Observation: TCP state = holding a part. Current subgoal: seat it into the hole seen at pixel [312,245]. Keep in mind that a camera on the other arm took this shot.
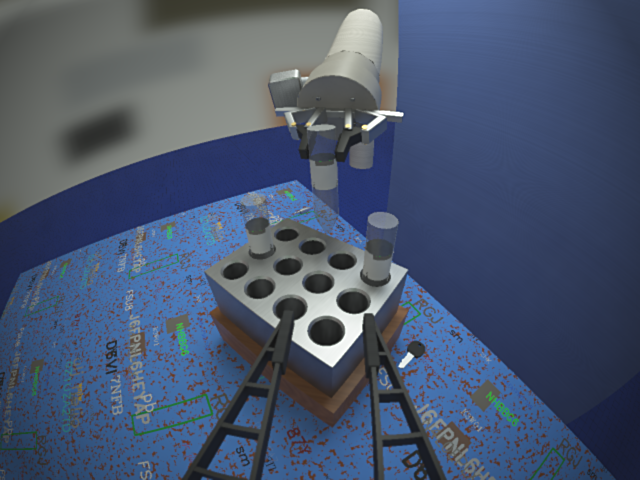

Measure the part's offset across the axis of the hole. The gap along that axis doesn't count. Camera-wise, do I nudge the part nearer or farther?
nearer

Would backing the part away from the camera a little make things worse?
Yes

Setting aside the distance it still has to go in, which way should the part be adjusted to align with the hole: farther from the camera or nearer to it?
Nearer

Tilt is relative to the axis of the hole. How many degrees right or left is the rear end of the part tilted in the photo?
2° left.

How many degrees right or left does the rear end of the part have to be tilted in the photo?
2° right.

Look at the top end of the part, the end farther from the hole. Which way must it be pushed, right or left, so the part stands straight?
Right

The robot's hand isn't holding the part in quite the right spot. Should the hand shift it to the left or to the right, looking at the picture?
It should shift it to the left.

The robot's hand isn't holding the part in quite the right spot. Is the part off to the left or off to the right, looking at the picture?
It's off to the right.

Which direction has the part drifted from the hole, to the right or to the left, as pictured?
It has drifted to the right.
